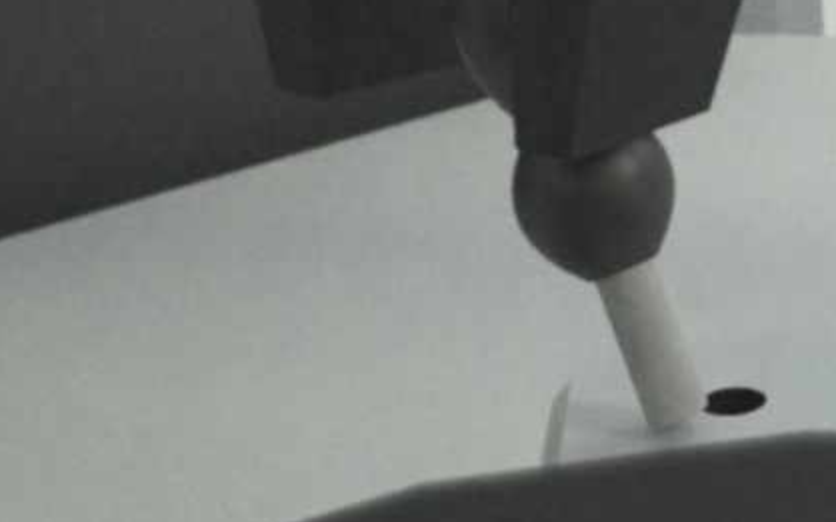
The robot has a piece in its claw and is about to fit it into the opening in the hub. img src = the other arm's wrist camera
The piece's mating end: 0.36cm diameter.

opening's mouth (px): x=732, y=401
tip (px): x=678, y=415
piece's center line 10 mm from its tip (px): x=617, y=251
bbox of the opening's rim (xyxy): [700, 387, 765, 415]
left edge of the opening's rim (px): x=700, y=404

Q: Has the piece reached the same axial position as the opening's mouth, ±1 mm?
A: yes
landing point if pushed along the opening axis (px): x=679, y=428
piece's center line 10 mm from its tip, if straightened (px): x=667, y=246

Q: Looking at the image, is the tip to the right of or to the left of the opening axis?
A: left

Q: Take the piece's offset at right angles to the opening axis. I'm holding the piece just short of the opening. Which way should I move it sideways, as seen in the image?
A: Right.

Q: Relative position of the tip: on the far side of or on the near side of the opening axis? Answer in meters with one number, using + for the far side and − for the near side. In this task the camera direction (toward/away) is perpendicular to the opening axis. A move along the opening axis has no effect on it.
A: -0.003

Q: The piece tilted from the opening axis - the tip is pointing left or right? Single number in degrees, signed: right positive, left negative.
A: 17

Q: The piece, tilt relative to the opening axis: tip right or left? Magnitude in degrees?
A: 17 deg right

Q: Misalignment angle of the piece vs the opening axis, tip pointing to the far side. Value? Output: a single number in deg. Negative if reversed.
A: -12

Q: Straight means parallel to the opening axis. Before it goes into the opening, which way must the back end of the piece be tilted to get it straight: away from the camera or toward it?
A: The back end must be tilted 12° toward the camera.
